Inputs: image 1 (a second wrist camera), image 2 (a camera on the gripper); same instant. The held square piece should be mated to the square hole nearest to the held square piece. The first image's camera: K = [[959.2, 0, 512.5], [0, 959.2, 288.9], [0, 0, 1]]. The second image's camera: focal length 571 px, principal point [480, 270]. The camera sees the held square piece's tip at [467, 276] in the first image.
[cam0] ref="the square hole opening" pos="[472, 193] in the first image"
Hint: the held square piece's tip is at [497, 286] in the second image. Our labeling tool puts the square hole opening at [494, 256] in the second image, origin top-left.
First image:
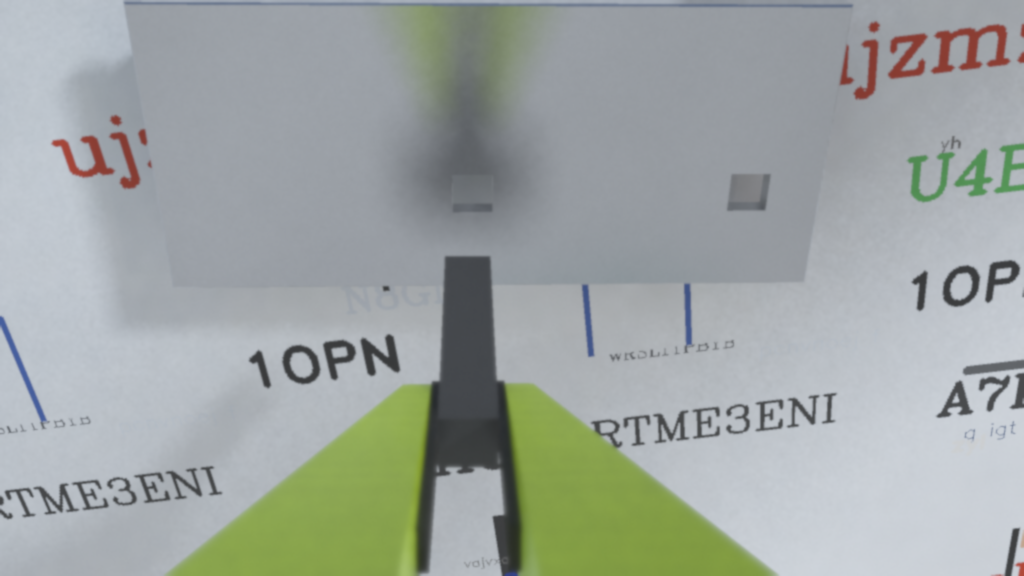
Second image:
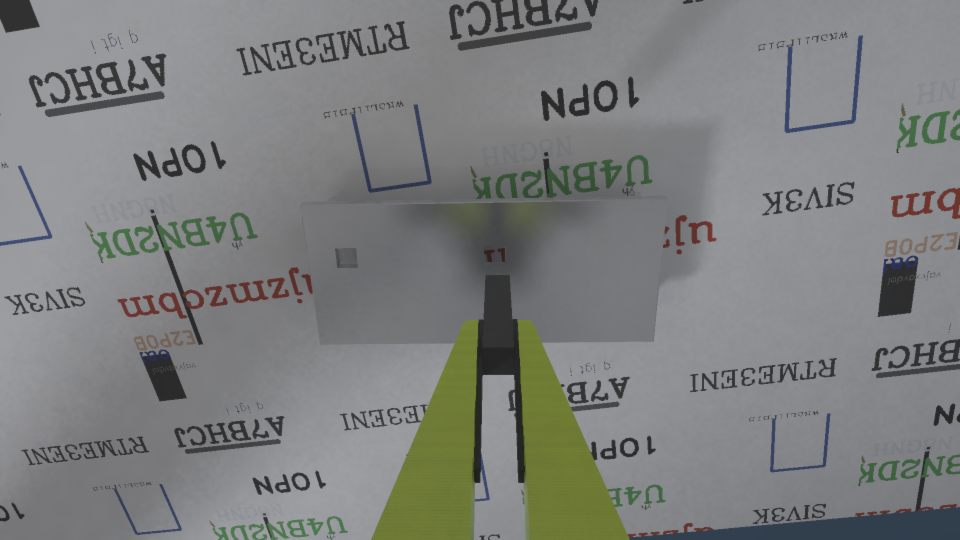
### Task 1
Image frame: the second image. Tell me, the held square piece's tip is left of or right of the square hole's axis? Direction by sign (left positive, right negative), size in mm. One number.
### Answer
-1
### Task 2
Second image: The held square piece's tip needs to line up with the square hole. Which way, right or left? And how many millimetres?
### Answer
left, 1 mm
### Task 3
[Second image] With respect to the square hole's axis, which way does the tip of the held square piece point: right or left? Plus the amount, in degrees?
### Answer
0°
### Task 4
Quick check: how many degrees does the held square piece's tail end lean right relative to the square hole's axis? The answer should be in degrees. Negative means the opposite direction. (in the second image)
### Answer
0
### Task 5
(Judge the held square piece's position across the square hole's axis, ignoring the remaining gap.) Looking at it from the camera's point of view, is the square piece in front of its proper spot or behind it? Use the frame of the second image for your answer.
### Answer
front
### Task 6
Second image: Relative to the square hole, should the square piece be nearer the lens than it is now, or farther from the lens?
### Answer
Farther
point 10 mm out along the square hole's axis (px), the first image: [472, 214]
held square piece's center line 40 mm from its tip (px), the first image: [468, 417]
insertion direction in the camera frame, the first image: [-0.04, -0.47, 0.88]
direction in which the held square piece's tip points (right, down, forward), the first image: [-0.04, -0.47, 0.88]
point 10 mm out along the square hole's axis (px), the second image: [494, 265]
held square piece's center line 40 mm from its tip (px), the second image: [498, 349]
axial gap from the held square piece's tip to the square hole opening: 32 mm
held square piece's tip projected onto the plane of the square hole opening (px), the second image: [497, 251]
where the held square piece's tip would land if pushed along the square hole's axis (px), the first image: [467, 201]
